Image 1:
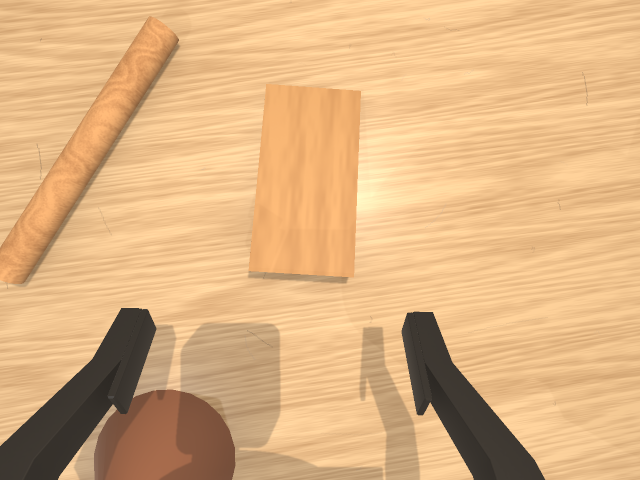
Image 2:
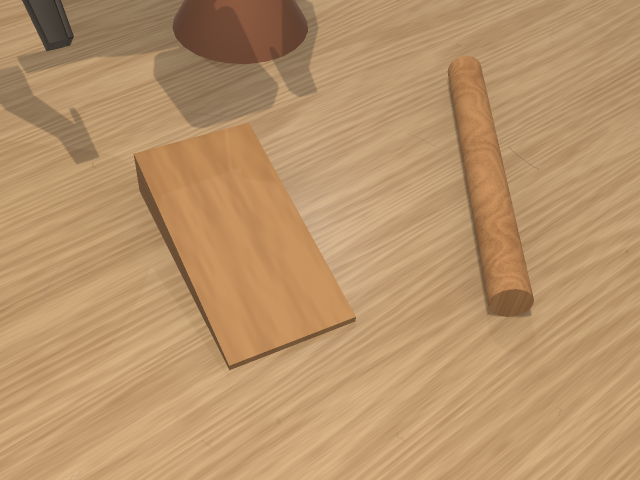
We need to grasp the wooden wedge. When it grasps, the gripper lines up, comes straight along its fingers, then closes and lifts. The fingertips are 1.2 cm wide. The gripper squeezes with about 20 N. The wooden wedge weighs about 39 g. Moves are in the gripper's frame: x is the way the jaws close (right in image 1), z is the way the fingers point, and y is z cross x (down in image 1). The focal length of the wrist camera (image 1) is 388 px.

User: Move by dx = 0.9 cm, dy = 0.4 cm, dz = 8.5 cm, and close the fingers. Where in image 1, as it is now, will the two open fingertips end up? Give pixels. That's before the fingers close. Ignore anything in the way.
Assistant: [221, 187] and [392, 191]

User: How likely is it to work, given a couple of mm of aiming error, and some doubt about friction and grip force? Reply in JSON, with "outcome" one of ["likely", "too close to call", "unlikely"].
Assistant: {"outcome": "likely"}
